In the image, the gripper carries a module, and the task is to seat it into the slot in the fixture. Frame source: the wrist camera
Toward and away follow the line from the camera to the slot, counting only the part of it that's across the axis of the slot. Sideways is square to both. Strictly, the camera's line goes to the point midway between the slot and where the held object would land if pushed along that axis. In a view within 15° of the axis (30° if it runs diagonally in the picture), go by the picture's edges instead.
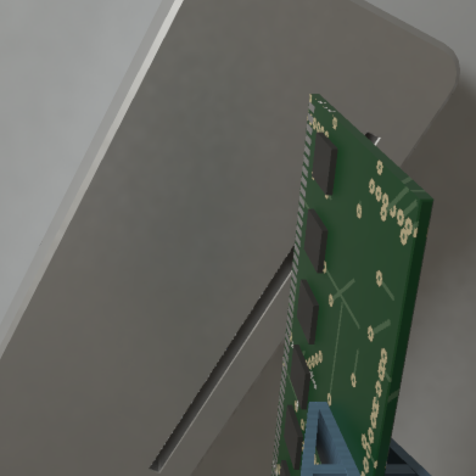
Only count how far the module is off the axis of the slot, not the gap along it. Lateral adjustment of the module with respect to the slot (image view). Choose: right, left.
Left
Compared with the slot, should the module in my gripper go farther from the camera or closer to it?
It should go farther from the camera.
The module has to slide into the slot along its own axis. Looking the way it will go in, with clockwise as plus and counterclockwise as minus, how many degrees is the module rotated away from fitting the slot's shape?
-26°
